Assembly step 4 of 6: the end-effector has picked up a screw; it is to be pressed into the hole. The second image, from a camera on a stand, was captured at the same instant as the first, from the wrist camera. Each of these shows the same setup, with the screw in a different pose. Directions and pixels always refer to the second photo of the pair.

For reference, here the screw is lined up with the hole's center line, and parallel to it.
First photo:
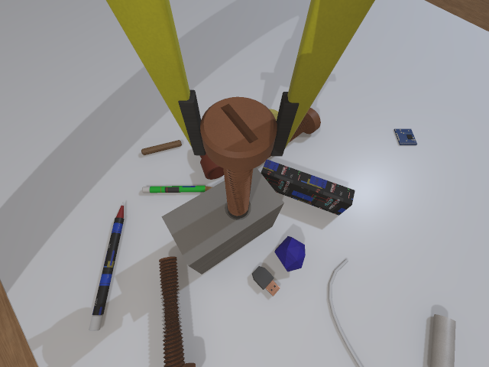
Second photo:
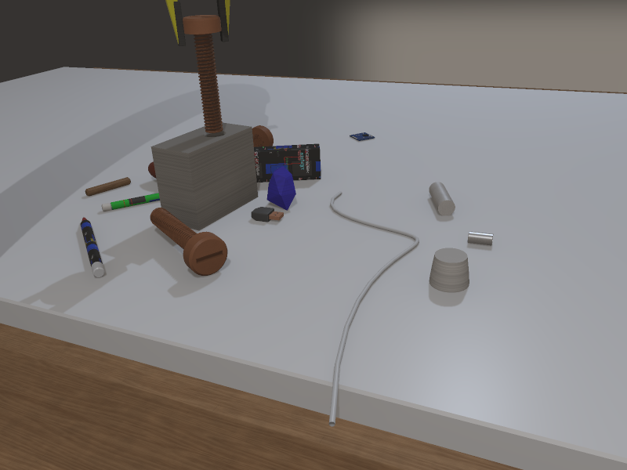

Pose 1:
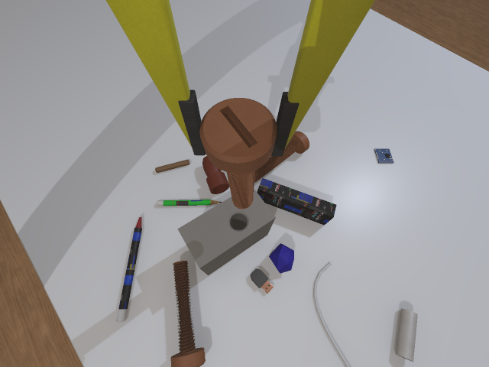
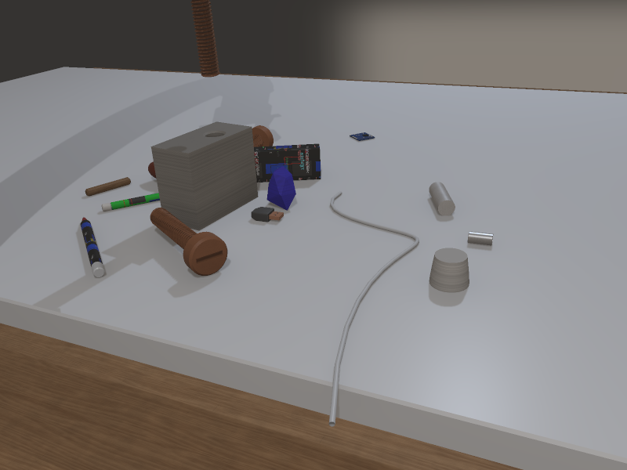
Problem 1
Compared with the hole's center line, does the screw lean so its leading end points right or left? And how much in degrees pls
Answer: right, 1.1°
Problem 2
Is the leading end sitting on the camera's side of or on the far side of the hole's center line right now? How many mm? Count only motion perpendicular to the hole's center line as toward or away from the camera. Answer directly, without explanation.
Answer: far side, 2.8 mm
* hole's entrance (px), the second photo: [214, 133]
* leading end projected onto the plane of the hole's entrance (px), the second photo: [217, 132]

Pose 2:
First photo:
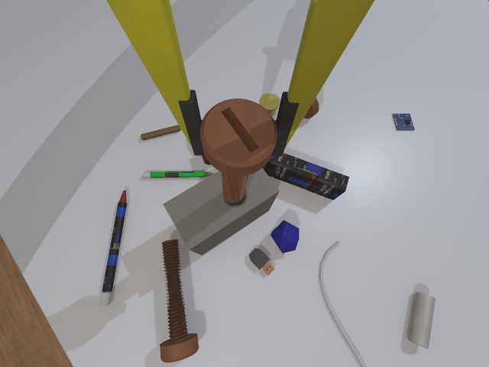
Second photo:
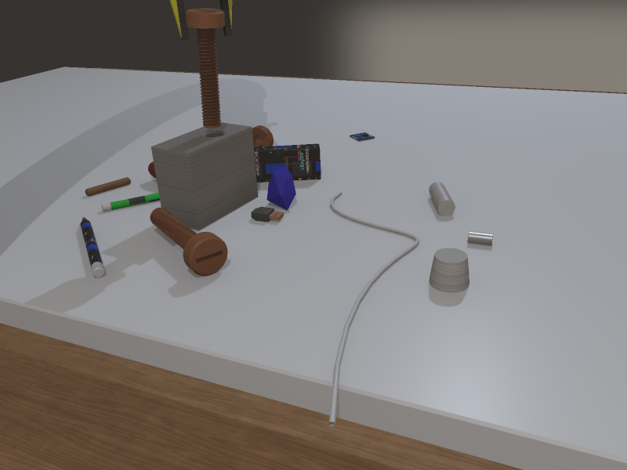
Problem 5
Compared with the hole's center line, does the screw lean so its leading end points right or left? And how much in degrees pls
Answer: left, 3.0°
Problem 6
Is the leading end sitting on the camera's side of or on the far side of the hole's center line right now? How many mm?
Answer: camera's side, 1.5 mm
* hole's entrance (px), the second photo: [214, 133]
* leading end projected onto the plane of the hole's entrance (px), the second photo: [213, 134]

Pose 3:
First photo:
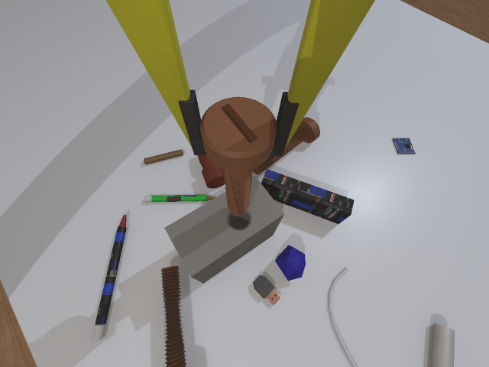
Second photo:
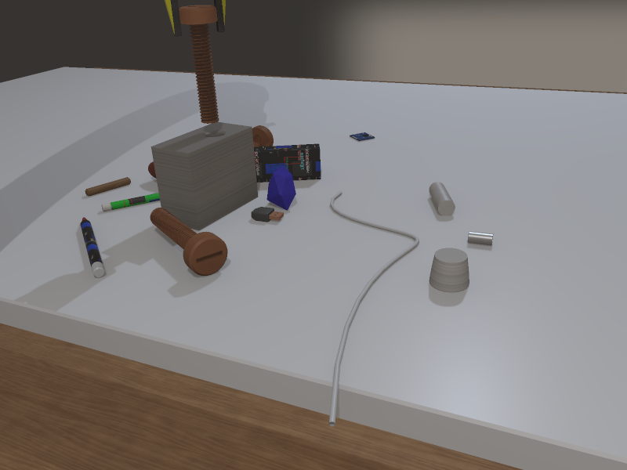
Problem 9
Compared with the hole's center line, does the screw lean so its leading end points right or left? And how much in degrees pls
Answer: left, 0.2°
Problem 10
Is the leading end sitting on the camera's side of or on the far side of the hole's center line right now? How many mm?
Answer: far side, 7.3 mm
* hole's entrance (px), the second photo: [214, 133]
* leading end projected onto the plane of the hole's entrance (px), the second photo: [211, 132]
